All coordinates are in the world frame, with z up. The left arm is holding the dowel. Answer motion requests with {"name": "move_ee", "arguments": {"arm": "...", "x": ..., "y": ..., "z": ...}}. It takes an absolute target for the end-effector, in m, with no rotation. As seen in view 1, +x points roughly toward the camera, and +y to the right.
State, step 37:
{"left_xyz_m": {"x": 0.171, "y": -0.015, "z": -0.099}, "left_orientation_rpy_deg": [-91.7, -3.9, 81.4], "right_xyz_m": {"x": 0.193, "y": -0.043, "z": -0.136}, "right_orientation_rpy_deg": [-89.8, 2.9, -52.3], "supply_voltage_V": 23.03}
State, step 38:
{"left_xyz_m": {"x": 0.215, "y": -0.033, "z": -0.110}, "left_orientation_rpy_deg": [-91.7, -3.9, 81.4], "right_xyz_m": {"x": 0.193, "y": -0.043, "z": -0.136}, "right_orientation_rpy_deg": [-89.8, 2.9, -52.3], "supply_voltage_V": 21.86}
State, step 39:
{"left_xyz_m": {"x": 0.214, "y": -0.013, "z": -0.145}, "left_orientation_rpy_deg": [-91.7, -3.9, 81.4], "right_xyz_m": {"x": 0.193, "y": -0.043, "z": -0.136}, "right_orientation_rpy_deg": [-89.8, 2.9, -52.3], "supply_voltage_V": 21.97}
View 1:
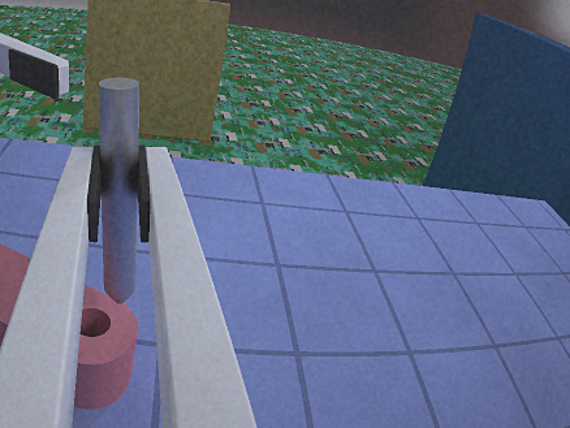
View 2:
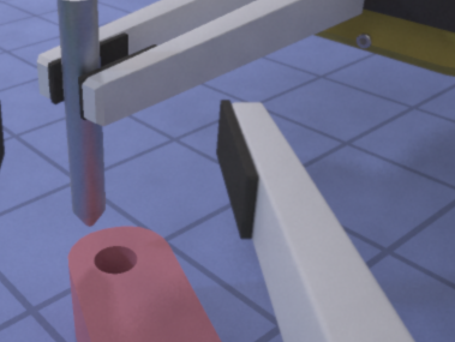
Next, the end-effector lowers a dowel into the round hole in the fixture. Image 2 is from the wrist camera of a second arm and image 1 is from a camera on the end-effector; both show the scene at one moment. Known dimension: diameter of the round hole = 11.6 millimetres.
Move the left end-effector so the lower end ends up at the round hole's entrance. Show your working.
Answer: Now at {"x": 0.214, "y": -0.013, "z": -0.145}
Move by {"x": 0.000, "y": -0.008, "z": -0.009}
x: 0.214 + 0.000 = 0.214
y: -0.013 - 0.008 = -0.021
z: -0.145 - 0.009 = -0.154
=> {"name": "move_ee", "arguments": {"arm": "left", "x": 0.214, "y": -0.021, "z": -0.154}}

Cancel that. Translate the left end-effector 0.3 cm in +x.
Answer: {"name": "move_ee", "arguments": {"arm": "left", "x": 0.217, "y": -0.013, "z": -0.145}}
